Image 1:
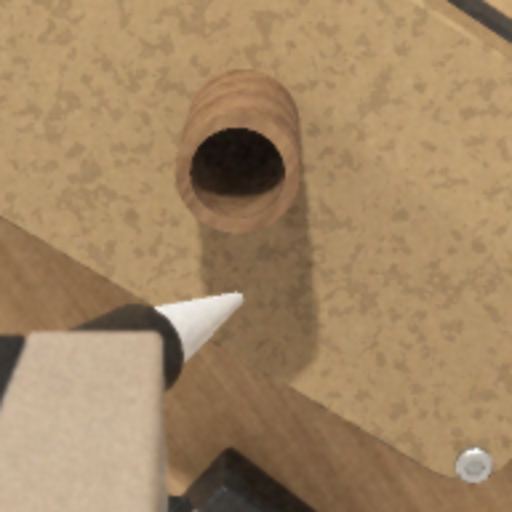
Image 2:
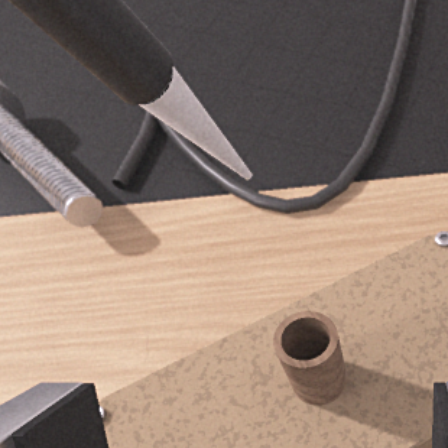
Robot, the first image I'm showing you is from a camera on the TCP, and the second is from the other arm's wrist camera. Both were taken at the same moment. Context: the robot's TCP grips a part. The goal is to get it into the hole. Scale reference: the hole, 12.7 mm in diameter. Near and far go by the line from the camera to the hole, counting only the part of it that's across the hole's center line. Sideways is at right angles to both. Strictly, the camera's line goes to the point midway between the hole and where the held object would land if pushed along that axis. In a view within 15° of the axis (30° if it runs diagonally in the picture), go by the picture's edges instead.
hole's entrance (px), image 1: [237, 173]
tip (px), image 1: [237, 299]
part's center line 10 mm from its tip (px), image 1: [199, 319]
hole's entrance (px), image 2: [305, 338]
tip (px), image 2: [248, 176]
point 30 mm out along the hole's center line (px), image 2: [281, 267]
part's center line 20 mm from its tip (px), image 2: [165, 95]
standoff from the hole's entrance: 51.8 mm
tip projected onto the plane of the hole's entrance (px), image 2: [300, 329]
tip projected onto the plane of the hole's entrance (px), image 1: [250, 156]

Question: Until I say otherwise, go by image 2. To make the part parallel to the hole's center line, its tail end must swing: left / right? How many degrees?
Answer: 20° right

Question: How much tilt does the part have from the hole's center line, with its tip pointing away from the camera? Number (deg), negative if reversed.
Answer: +7

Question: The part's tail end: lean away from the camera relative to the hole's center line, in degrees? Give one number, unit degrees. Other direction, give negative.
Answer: -7

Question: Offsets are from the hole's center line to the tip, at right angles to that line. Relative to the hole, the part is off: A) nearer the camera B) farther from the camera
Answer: B

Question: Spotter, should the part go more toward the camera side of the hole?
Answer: Yes

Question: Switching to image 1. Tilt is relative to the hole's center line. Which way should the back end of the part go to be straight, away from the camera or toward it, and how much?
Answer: Away from the camera, 7 degrees.
